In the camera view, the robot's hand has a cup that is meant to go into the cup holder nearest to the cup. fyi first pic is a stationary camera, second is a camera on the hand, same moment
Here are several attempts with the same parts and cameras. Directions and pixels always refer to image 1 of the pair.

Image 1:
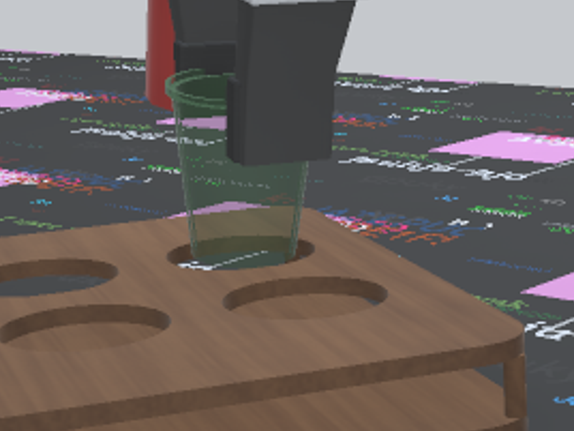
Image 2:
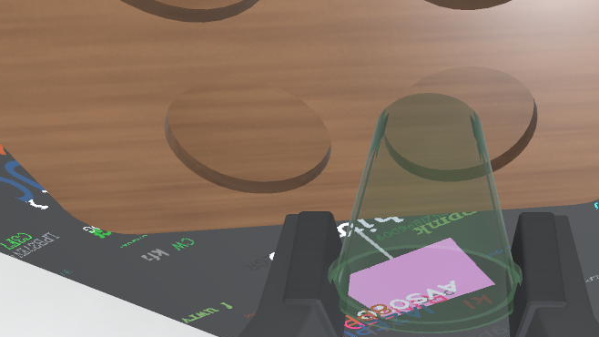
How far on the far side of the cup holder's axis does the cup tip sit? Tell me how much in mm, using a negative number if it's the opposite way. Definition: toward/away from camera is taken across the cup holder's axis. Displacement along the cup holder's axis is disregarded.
-8.6
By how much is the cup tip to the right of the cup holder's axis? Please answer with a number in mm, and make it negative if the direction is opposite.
+0.8
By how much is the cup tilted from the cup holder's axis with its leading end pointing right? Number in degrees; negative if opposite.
-3.3
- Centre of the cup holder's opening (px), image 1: (240, 252)
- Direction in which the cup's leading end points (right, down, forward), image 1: [-0.02, 0.98, 0.20]

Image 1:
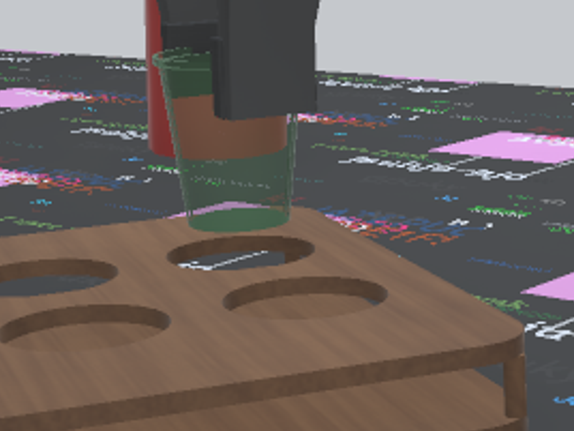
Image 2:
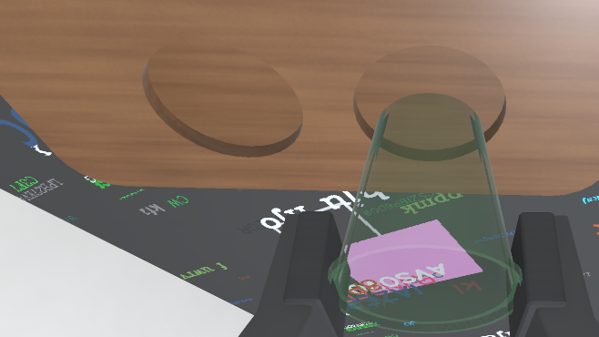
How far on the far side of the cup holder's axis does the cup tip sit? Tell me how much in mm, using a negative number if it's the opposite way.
0.0
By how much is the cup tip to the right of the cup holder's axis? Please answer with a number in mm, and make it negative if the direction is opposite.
0.0
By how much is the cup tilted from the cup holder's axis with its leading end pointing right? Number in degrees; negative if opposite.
0.0
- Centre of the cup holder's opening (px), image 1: (240, 252)
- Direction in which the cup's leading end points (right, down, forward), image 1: [0.05, 0.99, 0.11]

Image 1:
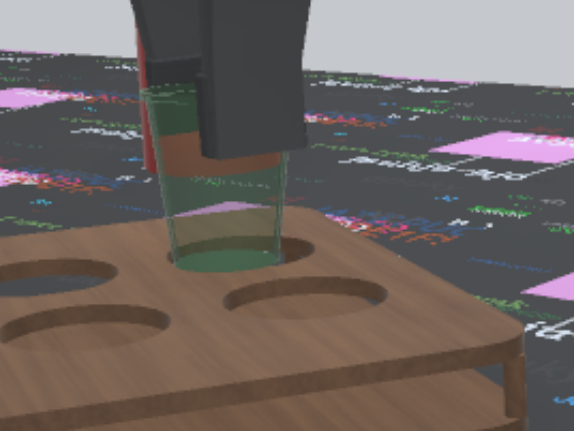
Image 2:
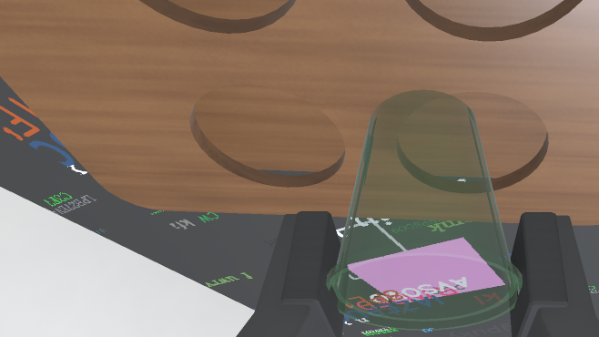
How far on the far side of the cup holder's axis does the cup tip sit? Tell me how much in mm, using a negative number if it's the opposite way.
-14.5
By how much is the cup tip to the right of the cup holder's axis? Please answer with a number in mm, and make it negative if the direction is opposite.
-3.8
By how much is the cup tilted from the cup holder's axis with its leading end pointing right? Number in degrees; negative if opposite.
-0.6
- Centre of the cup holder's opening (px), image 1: (240, 252)
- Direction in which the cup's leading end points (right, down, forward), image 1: [0.04, 1.00, 0.06]

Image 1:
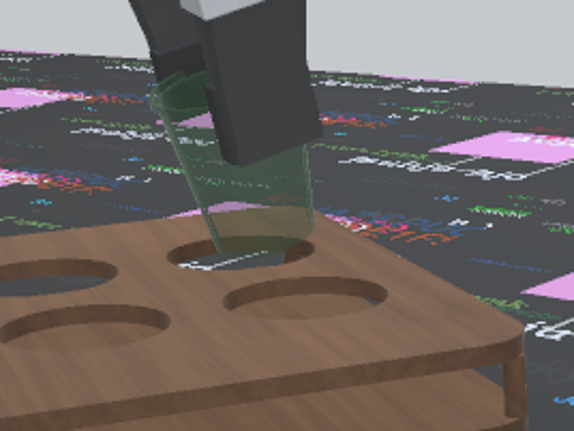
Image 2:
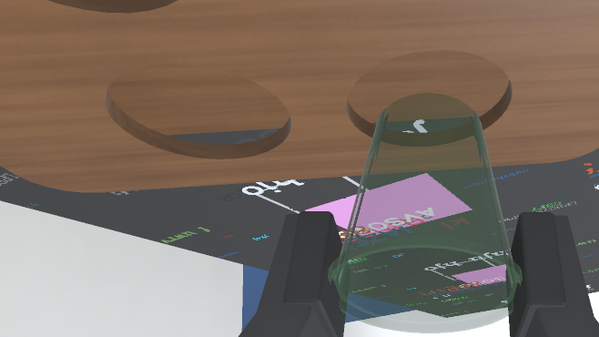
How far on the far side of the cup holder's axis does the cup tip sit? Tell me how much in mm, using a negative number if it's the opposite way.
+1.9
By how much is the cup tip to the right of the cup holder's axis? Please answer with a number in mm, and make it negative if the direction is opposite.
+7.0
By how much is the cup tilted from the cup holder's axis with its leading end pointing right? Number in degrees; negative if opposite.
+11.0
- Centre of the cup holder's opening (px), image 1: (240, 252)
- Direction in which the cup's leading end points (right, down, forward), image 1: [0.23, 0.93, 0.29]

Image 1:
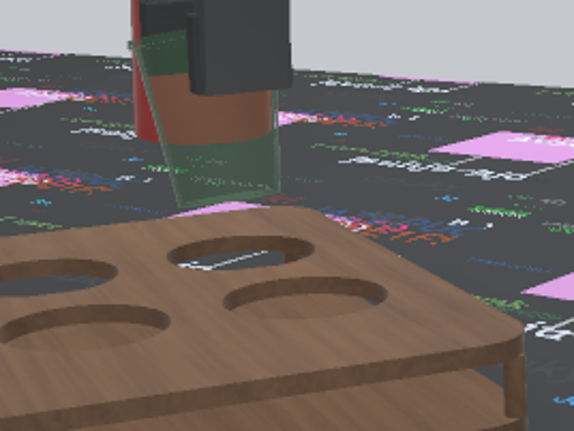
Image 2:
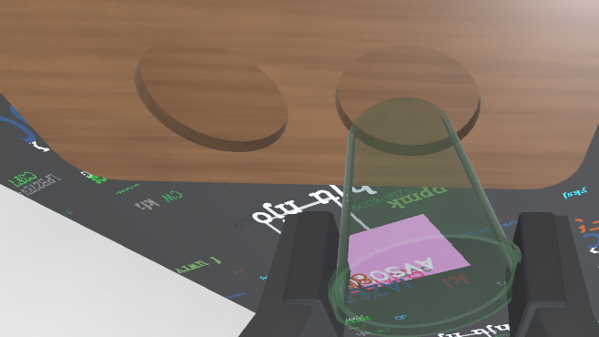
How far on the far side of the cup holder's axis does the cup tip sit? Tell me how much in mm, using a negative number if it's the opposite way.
-1.8
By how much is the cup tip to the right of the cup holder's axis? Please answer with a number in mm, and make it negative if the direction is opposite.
-2.1
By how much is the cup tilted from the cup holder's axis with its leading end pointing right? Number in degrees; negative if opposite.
+5.8
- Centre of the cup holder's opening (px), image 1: (240, 252)
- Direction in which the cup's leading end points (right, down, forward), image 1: [0.16, 0.99, -0.04]
